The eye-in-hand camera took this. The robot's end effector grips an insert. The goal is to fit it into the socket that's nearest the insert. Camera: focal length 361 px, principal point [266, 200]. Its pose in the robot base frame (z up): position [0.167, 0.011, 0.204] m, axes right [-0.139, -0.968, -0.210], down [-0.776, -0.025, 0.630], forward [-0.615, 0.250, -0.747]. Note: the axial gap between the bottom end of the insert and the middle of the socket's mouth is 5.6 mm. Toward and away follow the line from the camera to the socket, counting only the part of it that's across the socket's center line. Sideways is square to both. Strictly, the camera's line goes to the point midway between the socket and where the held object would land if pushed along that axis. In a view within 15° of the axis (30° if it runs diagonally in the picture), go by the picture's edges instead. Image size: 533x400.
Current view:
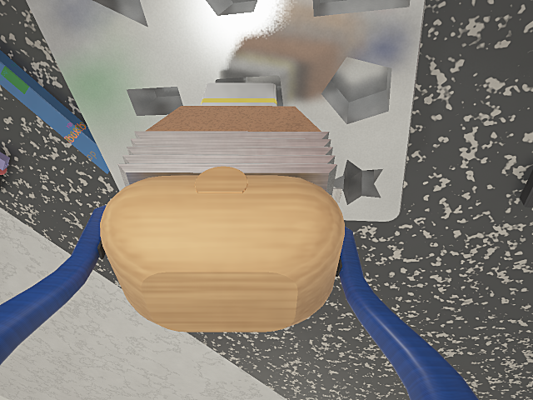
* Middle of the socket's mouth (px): [249, 97]
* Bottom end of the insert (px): [241, 101]
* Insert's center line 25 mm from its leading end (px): [238, 132]
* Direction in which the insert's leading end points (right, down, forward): [0.00, -0.67, 0.74]
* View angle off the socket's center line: 28°
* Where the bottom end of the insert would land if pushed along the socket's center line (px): [245, 96]

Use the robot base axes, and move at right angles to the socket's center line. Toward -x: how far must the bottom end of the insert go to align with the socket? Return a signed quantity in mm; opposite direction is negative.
0.6

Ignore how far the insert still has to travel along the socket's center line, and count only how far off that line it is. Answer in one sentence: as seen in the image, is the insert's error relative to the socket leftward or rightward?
Its error is leftward.

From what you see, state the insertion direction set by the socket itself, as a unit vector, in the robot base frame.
[0.00, 0.00, -1.00]

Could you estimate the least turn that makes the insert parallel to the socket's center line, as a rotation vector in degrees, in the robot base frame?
[-12, 4, 0]

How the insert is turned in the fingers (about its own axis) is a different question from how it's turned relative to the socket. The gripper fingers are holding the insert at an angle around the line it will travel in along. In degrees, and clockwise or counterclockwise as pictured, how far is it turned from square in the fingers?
7 degrees, counterclockwise

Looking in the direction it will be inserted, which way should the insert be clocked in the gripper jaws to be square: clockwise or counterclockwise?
Clockwise

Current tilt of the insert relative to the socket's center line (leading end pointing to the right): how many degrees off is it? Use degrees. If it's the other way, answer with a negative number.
-12

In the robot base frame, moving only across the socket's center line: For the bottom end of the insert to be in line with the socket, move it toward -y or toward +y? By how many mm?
-y, 2.1 mm

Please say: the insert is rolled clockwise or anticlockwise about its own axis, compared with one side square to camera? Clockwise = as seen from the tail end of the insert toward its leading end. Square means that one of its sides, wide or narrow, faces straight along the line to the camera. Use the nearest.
Anticlockwise

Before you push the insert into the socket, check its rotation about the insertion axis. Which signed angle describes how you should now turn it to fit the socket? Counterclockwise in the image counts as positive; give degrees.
+9°
